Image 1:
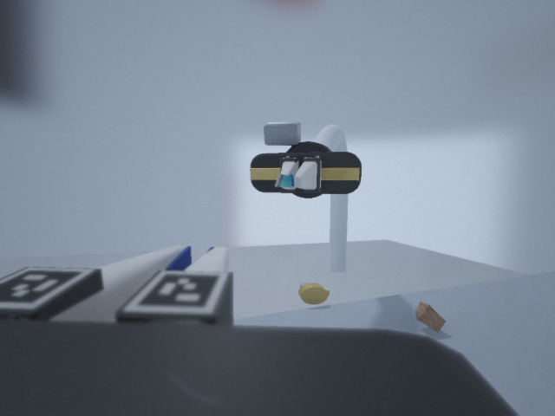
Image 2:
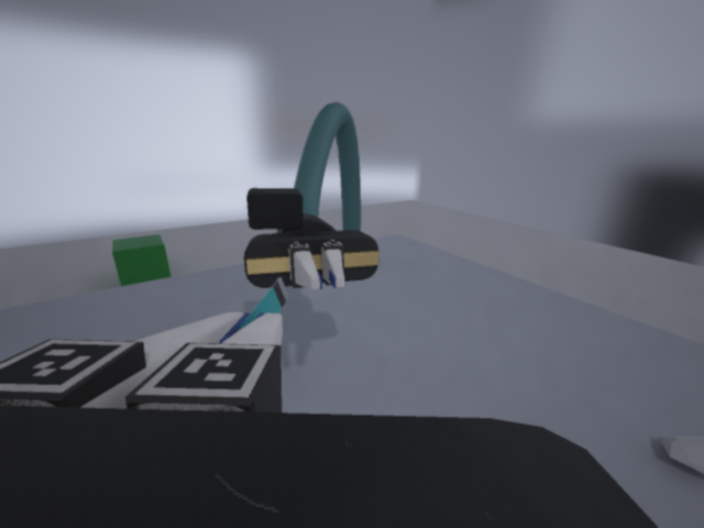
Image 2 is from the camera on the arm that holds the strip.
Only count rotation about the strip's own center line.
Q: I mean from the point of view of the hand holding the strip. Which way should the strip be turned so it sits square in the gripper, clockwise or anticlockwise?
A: clockwise
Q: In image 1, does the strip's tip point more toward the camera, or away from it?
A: toward
